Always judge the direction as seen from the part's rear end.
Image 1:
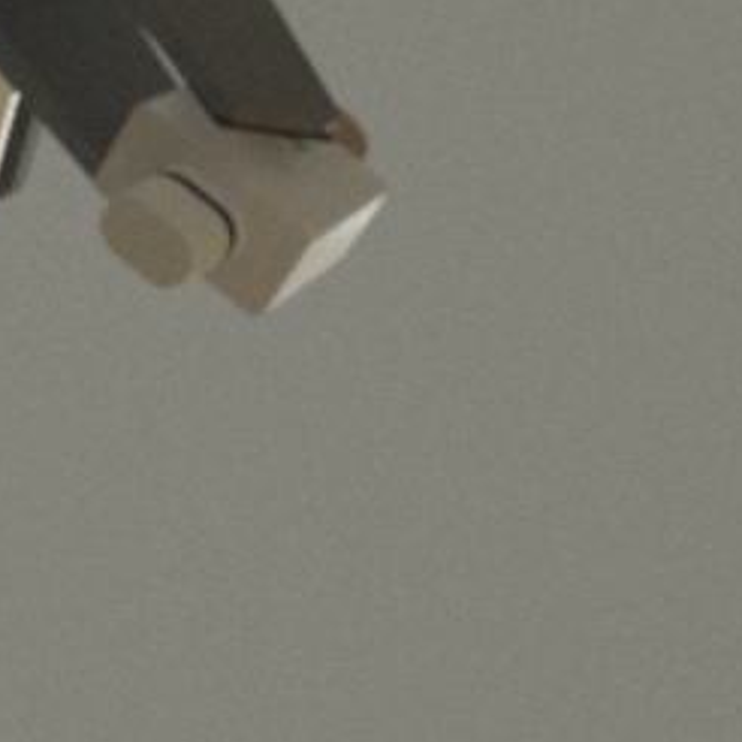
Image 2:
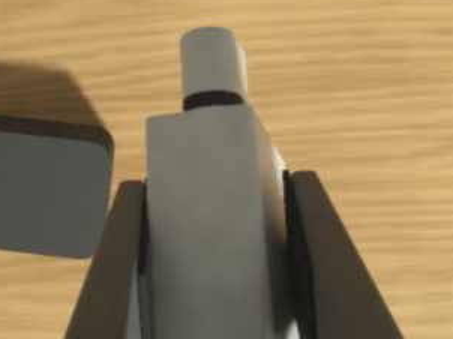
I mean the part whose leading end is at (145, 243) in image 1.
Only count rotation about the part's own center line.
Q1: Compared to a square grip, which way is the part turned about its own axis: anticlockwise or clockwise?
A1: Anticlockwise
